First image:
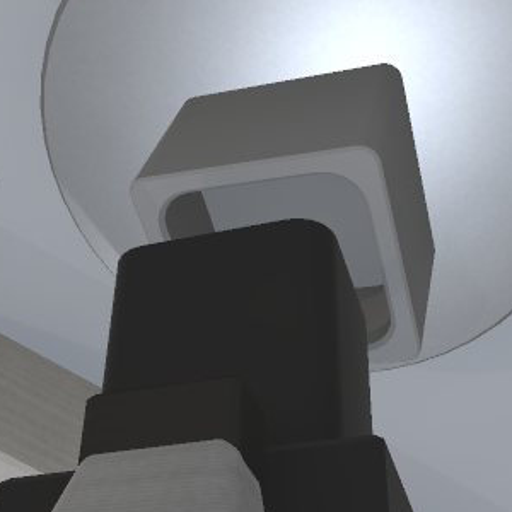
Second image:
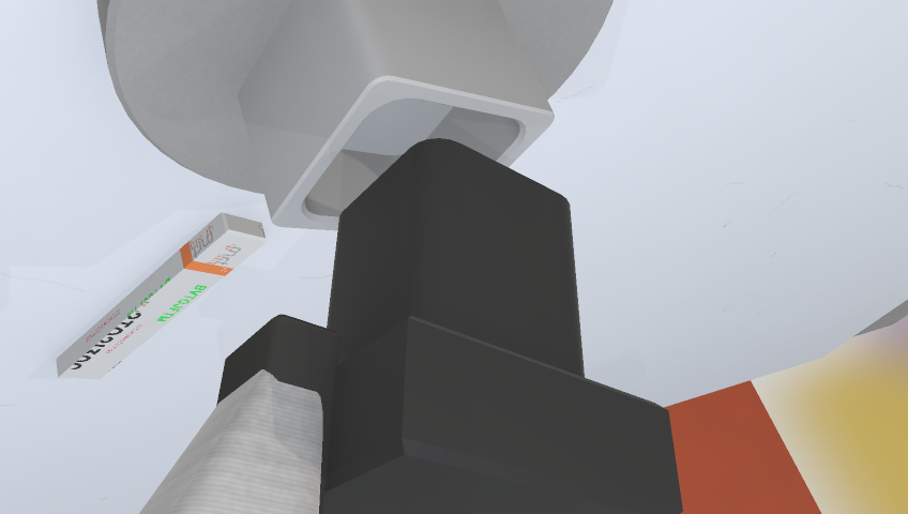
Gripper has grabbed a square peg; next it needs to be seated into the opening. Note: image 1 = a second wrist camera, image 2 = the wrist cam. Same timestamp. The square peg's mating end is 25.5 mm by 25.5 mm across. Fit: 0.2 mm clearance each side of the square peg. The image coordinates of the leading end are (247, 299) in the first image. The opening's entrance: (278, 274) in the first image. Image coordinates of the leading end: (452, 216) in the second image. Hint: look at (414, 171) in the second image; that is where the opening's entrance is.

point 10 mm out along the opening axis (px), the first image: (260, 322)
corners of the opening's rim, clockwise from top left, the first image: (153, 200), (355, 171), (396, 346), (214, 359)
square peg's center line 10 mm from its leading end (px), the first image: (245, 370)
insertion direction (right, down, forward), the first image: [0.22, -0.63, 0.75]
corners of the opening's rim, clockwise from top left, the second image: (386, 96), (534, 126), (435, 227), (294, 217)
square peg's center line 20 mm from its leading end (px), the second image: (450, 345)
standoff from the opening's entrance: 0.0084 m
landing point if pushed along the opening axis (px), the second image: (433, 167)
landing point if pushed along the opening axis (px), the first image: (262, 259)
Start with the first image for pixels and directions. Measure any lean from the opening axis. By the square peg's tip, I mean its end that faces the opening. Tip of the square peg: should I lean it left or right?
Right.
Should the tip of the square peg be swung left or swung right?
It should be swung right.
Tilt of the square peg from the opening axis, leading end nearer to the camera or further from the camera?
nearer
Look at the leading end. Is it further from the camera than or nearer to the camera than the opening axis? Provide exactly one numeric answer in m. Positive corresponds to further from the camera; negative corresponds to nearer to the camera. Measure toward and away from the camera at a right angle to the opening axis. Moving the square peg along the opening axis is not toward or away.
-0.0014
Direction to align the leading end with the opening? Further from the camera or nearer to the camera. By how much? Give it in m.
0.0014 m further
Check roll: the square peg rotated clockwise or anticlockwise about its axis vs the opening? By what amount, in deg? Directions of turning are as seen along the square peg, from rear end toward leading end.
1° clockwise
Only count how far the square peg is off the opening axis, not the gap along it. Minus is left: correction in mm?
2.5 mm
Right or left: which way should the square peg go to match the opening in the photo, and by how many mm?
Right, 2.5 mm
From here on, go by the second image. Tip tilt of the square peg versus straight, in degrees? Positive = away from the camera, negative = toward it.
+10°
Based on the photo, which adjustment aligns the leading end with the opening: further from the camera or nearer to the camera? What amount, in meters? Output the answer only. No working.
0.0009 m nearer
